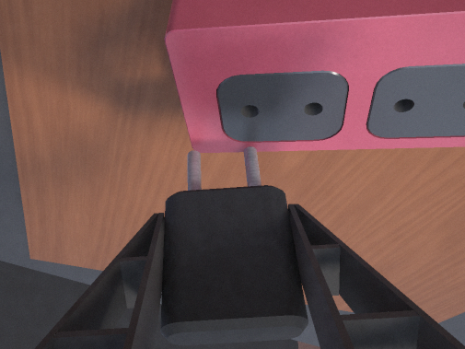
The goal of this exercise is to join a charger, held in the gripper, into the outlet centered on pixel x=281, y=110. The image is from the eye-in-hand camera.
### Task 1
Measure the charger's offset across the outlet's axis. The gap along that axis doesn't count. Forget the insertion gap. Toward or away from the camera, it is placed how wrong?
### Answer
Too far away from the camera

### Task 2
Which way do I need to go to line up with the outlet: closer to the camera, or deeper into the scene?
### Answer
Closer to the camera.

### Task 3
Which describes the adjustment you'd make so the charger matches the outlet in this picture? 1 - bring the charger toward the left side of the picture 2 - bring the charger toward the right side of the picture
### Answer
2

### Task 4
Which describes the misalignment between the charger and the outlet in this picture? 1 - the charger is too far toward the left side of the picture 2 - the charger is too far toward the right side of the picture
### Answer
1

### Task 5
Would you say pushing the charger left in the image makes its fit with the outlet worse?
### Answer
Yes

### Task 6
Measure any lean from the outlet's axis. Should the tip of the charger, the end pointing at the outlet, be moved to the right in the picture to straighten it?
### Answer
Yes

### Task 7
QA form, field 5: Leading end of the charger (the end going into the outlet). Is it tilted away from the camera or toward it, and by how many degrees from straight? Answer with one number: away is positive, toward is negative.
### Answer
2°

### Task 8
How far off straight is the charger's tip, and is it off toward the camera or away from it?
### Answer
2°, away from the camera

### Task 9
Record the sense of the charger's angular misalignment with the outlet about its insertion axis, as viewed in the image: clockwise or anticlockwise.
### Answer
clockwise

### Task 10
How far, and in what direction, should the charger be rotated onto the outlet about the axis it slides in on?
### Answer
4 degrees counterclockwise
